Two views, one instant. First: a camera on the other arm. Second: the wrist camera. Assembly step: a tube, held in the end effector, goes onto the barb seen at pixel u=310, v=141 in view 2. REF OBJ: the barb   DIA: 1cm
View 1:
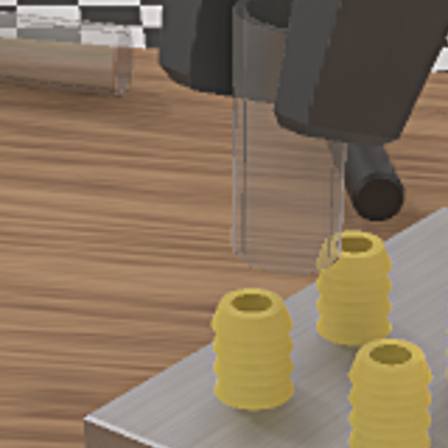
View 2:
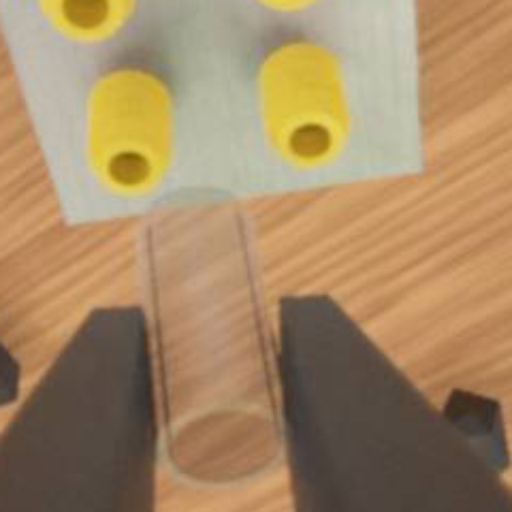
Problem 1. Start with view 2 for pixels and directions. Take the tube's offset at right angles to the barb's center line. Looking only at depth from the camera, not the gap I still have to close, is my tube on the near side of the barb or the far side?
It's on the far side.
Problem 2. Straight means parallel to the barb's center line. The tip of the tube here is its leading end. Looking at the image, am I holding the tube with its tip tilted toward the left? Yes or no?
Yes
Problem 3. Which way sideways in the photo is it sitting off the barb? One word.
left
